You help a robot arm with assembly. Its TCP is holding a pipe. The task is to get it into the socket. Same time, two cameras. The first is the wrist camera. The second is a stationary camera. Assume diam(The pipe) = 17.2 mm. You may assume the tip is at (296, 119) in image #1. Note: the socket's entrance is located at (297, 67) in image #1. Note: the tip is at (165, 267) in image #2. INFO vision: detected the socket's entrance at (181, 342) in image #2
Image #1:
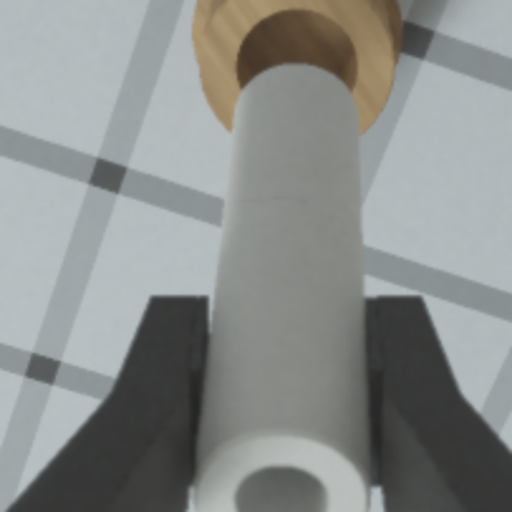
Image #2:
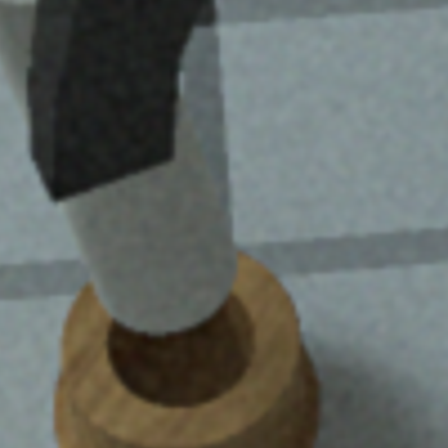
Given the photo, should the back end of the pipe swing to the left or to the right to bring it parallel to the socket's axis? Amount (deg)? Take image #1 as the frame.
Right, 1°
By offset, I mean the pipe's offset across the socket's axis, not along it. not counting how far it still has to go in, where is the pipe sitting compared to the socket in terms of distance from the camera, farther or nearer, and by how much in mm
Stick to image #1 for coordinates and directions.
farther, 1 mm
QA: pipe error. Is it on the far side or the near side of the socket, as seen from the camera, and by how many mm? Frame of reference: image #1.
Far side, 1 mm
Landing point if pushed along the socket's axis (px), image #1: (296, 74)
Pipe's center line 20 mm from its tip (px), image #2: (135, 189)
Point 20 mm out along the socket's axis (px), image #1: (296, 115)
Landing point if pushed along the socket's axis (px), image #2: (173, 344)
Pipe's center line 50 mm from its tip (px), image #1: (288, 333)
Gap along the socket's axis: 19 mm
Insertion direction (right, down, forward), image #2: [-0.08, 0.56, 0.82]
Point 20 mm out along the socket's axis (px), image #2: (173, 261)
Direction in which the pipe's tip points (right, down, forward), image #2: [0.04, 0.53, 0.85]
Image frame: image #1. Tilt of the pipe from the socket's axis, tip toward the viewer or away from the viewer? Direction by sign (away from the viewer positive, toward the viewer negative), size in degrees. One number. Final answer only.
-7
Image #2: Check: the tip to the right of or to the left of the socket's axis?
Left
